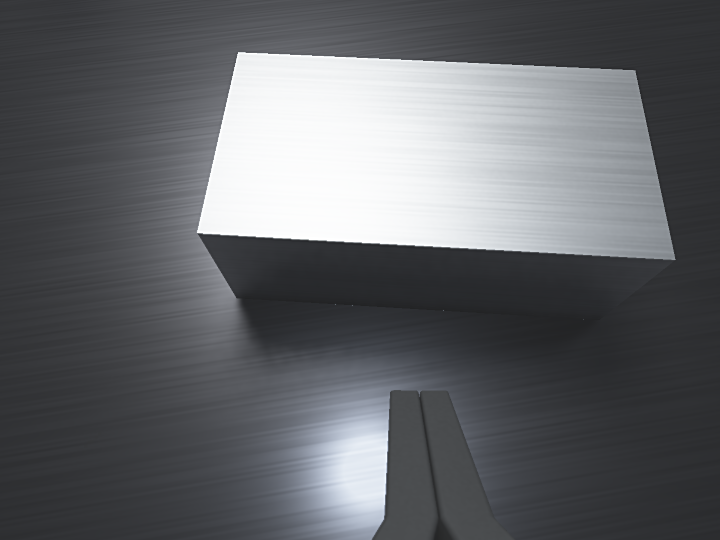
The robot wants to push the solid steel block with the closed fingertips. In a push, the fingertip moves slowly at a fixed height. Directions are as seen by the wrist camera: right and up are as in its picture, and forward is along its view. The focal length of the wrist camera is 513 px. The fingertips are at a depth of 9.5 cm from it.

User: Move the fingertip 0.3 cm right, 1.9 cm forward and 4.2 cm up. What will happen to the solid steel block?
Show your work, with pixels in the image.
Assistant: The push goes from (416, 437) to (419, 220).
In the image, it goes mostly up.
The center of mass is at (424, 190). Projected to the push's height, it's at (421, 208).
The push's line passes through the center of mass.
Pushing up, through the center of mass, slides it with almost no turn.
Answer: It slides along with almost no turn.
